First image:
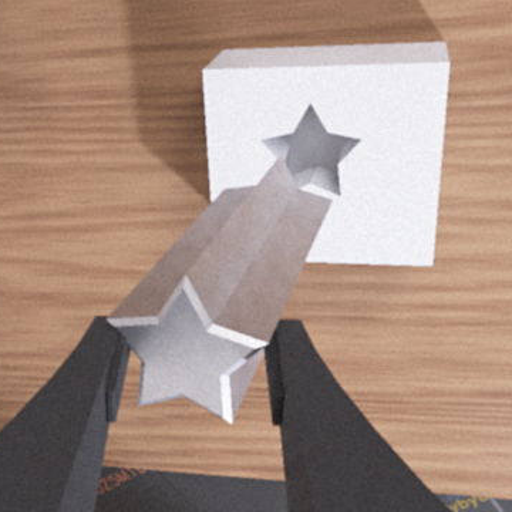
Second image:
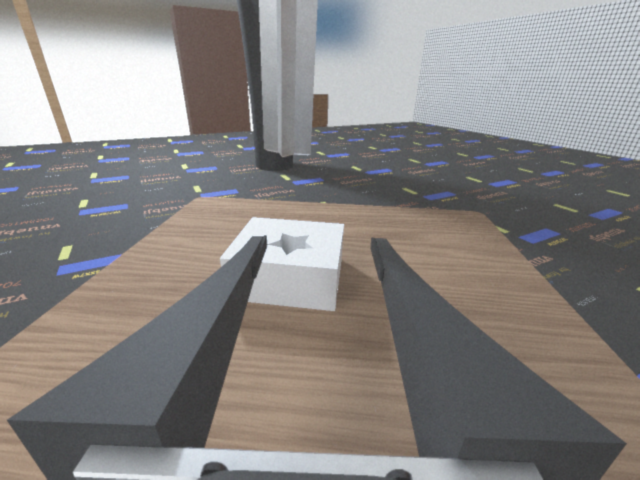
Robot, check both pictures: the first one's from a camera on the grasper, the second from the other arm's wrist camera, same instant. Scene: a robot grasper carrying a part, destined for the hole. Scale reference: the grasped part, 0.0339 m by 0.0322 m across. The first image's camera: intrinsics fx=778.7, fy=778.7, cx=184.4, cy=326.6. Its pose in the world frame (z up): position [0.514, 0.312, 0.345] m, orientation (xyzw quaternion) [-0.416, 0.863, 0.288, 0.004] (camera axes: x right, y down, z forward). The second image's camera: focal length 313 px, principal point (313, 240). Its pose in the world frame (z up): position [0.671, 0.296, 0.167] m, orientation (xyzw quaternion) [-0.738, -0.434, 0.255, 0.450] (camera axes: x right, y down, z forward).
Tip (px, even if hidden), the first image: (277, 209)
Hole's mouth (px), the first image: (310, 155)
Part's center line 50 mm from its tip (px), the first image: (239, 269)
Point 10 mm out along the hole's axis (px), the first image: (307, 163)
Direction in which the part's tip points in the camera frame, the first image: [0.30, -0.43, 0.85]
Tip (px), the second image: (289, 151)
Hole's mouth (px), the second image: (291, 242)
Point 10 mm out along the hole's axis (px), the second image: (291, 232)
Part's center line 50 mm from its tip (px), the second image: (290, 71)
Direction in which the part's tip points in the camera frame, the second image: [-0.05, 0.85, 0.53]
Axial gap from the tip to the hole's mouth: 78.6 mm
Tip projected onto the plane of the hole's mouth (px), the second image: (291, 247)
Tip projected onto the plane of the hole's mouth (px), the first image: (307, 136)
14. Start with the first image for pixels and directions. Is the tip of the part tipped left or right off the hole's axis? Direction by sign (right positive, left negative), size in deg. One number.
3.8
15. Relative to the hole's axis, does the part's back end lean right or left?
Left
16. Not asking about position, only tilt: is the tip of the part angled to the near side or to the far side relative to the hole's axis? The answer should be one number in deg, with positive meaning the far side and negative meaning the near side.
2.7
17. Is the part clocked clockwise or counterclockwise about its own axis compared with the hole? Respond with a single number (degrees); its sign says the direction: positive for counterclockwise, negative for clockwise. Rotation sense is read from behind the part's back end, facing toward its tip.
-4.3
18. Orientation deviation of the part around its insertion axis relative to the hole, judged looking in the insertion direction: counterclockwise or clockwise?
clockwise
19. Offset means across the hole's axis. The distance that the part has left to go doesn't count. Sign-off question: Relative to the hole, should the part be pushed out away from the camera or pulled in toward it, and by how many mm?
Out away from the camera, 6.8 mm
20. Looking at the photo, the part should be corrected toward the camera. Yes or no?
No
